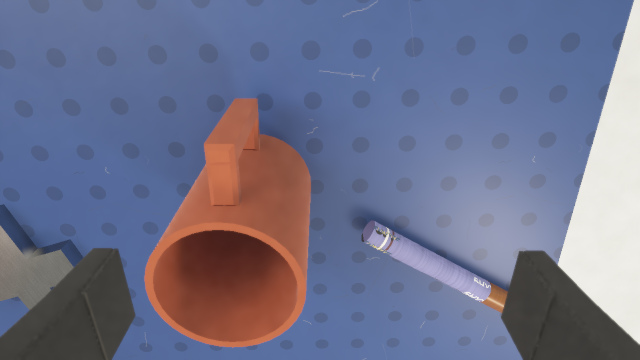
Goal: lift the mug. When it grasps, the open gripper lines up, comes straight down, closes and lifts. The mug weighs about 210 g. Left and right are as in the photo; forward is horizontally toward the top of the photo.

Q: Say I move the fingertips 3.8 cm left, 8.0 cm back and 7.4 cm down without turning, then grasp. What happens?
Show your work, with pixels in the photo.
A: Open fingertips: (148, 307) and (346, 308)
Their height above the table: 7.7 cm
Way in: clear.
The fingers overlap it by 2.4 cm from their tips.
They meet a corner or a slope.
That's too steep for friction to hold.
Answer: It slips out as the fingers close.

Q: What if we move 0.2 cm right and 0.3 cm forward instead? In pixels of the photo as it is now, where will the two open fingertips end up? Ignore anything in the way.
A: (132, 273) and (519, 275)

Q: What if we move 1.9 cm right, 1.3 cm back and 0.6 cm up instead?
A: (198, 335) and (579, 337)
